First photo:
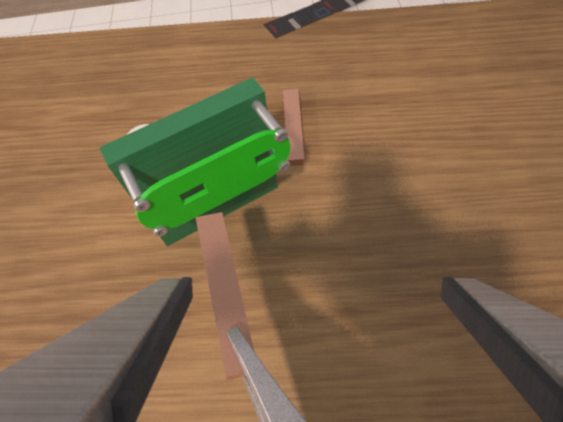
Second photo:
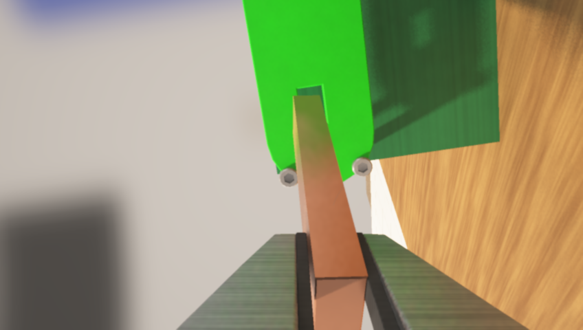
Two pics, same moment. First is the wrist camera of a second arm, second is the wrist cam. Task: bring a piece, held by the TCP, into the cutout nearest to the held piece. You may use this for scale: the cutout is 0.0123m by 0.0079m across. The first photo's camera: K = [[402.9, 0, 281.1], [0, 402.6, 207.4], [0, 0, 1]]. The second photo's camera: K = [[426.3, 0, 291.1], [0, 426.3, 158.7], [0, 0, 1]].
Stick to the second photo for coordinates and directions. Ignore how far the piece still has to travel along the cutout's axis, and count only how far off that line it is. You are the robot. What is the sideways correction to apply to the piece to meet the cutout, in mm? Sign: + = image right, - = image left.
+2.6 mm

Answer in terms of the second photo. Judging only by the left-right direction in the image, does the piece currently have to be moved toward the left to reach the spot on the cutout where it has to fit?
No

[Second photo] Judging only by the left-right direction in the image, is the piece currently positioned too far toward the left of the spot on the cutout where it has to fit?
Yes

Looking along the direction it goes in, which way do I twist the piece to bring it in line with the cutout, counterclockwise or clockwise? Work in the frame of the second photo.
Twist it 8.7° counterclockwise.

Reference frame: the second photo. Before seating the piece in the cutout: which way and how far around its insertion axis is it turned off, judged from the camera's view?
clockwise 8.7°

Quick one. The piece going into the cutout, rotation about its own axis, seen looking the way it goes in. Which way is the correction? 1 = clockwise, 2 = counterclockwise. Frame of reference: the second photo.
2

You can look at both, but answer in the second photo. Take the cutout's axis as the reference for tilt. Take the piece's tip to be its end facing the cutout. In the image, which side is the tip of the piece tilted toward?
Left

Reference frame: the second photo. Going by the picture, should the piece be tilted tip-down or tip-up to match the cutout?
tip-down

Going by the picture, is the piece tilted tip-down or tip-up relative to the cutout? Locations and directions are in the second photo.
tip-up

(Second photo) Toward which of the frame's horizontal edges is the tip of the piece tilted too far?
Toward the top edge
